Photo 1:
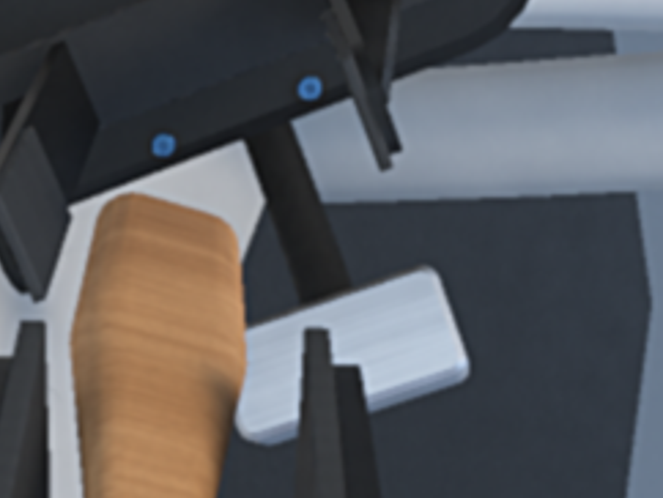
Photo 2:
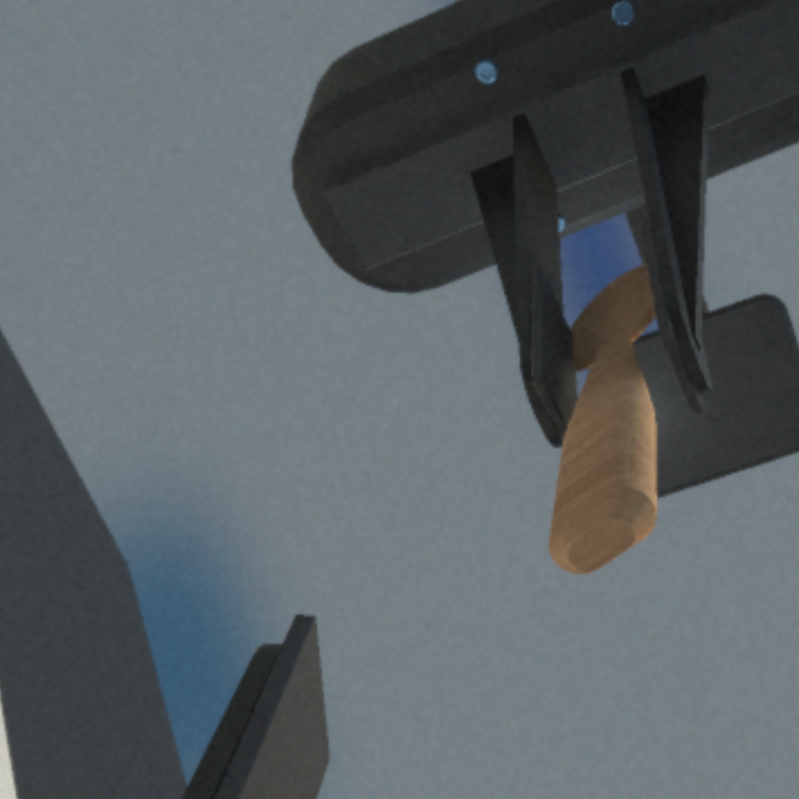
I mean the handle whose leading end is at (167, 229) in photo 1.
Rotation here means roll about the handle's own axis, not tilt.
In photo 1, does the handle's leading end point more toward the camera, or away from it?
away
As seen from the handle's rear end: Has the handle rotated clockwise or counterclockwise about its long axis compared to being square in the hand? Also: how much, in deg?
clockwise, 16°
